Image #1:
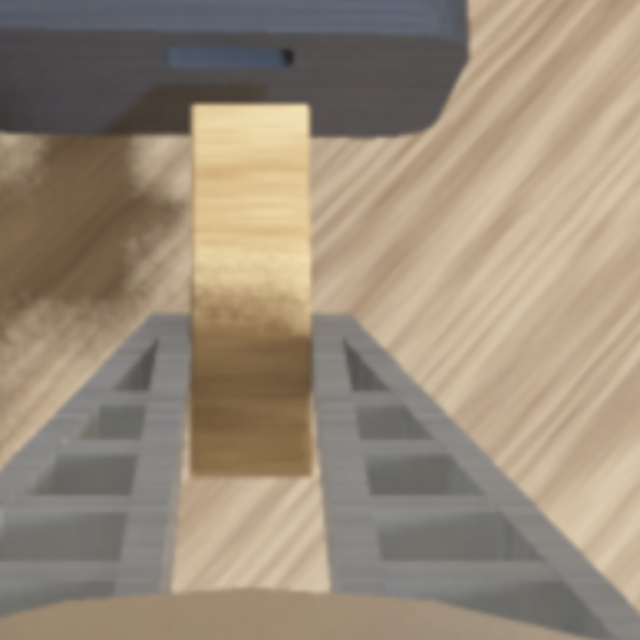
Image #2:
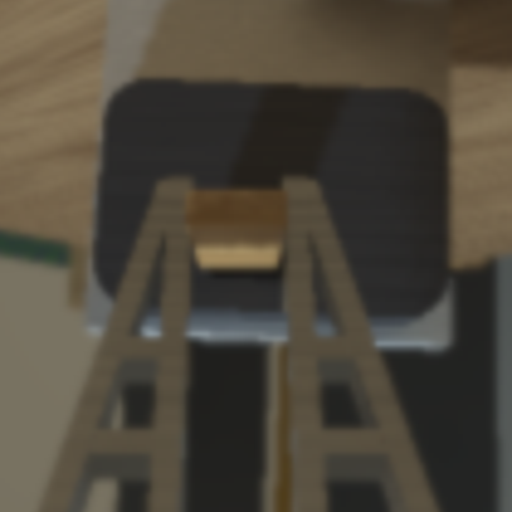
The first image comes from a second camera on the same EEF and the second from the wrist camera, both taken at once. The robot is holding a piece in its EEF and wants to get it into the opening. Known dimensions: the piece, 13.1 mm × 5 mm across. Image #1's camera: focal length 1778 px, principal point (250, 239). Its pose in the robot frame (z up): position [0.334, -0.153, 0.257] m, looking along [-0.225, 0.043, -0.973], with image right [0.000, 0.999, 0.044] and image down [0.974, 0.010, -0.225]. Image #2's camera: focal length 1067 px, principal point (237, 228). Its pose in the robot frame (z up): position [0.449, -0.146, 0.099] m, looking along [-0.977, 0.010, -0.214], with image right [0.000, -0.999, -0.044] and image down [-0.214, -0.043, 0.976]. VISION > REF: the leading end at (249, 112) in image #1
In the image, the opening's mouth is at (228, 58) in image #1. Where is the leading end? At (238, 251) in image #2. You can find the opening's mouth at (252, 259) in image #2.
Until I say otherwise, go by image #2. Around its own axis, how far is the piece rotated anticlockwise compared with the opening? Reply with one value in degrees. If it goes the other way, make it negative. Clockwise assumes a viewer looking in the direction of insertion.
+2.5
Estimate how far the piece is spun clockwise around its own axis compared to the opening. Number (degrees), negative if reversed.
-2.5
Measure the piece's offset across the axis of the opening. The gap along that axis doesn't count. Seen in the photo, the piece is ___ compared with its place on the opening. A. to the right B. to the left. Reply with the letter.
B
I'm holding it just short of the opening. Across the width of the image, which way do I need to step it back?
To the right.
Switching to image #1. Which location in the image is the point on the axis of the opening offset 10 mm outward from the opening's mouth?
(228, 141)
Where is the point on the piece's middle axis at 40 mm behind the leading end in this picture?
(251, 461)
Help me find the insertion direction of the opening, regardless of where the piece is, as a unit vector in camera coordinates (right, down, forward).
[0.00, -0.97, 0.22]
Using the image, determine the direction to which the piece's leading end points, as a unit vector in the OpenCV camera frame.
[0.00, -0.96, 0.29]
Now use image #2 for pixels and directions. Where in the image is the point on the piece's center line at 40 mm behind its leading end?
(237, 210)
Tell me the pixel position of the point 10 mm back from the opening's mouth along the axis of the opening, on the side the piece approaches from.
(253, 248)
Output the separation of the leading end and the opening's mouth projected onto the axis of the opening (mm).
6 mm
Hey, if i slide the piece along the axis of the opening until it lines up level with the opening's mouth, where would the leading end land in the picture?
(238, 258)
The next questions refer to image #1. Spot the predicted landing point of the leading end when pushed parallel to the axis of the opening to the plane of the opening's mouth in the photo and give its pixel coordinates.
(249, 58)
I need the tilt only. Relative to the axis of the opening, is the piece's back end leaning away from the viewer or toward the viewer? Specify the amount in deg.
Toward, 3.6°
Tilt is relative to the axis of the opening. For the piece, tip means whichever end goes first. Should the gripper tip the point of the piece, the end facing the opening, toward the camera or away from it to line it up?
Toward the camera
